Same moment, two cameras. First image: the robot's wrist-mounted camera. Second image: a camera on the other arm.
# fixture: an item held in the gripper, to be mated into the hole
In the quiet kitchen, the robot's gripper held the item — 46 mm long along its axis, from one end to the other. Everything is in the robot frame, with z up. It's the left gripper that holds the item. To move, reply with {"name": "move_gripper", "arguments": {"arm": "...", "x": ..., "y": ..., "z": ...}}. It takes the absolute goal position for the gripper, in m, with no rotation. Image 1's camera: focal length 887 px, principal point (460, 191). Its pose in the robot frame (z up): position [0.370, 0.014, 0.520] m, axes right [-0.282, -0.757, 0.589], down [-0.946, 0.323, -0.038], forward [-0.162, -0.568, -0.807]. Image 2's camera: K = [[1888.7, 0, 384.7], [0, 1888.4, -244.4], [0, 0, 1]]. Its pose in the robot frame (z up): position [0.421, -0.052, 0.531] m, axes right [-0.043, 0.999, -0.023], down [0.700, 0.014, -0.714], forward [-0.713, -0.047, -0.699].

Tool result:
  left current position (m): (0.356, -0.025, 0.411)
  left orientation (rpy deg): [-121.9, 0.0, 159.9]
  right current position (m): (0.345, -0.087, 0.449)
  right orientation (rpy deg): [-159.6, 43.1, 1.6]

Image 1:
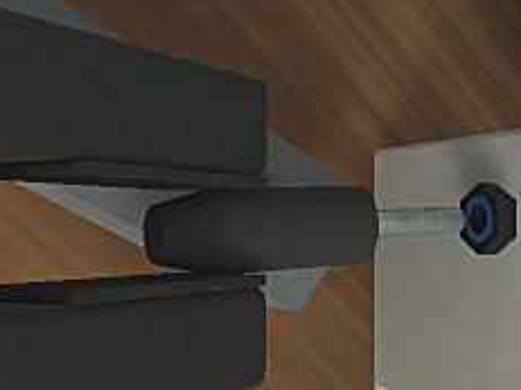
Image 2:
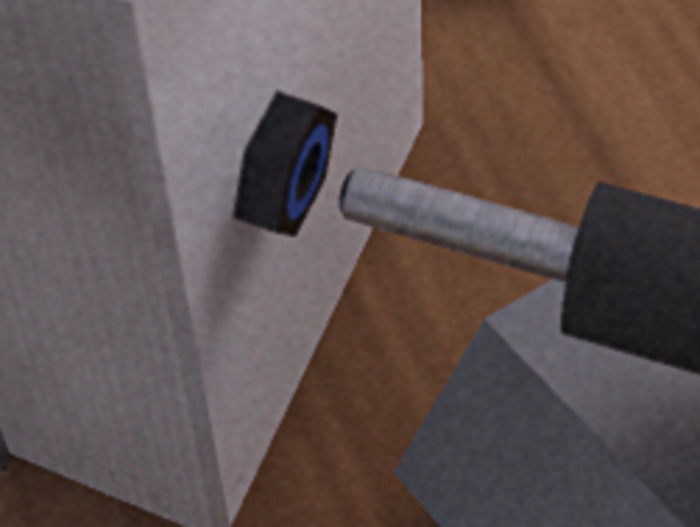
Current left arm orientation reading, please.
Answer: [-121.9, 0.0, 159.9]

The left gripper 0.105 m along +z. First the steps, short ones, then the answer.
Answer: Now at (0.356, -0.025, 0.411)
Move by (0.000, 0.000, 0.105)
x: 0.356 + 0.000 = 0.356
y: -0.025 + 0.000 = -0.025
z: 0.411 + 0.105 = 0.516
Final answer: {"name": "move_gripper", "arguments": {"arm": "left", "x": 0.356, "y": -0.025, "z": 0.516}}

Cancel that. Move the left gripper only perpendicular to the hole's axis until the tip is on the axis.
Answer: {"name": "move_gripper", "arguments": {"arm": "left", "x": 0.356, "y": -0.025, "z": 0.412}}
